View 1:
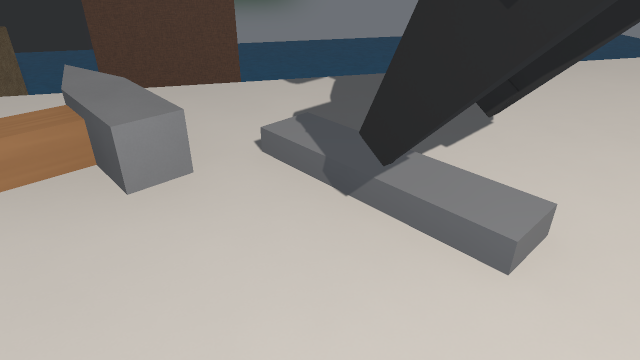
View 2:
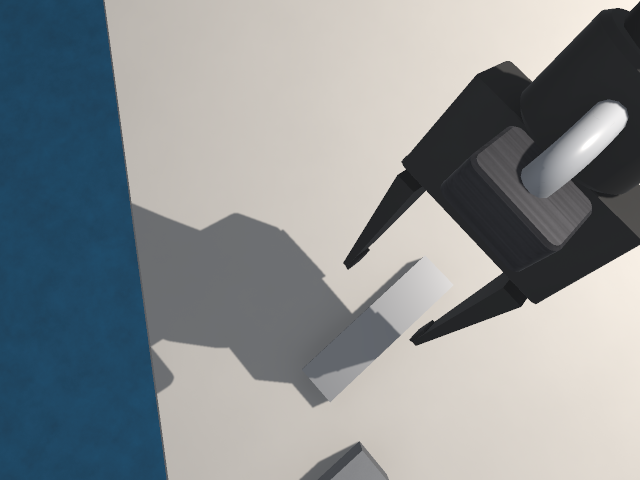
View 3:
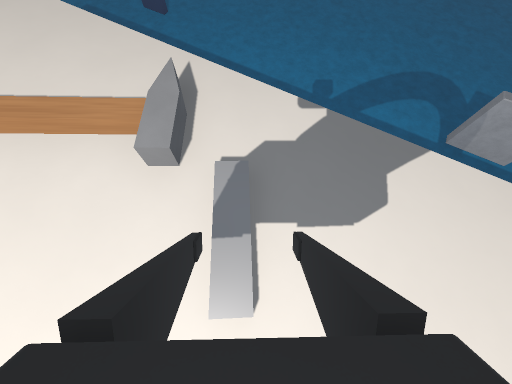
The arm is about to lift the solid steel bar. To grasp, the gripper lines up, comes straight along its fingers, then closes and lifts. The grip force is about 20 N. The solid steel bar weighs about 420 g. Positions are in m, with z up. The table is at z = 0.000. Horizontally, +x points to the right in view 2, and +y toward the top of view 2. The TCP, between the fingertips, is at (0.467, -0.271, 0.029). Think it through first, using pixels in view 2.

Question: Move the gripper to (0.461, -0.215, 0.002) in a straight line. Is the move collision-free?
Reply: Path of the gripper's tip: (383, 299) to (370, 233)
Height above the table: 0.029 m to 0.002 m
After 0.028 m, a finger hits the solid steel bar at (412, 298).
Answer: No.
